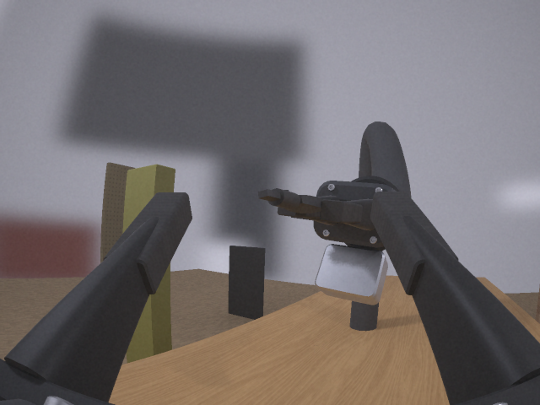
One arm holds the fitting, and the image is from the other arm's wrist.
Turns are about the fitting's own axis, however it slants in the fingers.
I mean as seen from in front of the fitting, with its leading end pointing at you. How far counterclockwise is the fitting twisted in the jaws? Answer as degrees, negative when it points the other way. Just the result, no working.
+18
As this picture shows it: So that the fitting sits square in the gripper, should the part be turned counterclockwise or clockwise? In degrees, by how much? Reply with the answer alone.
Clockwise, 18 degrees
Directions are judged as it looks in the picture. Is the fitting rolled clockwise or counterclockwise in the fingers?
Counterclockwise
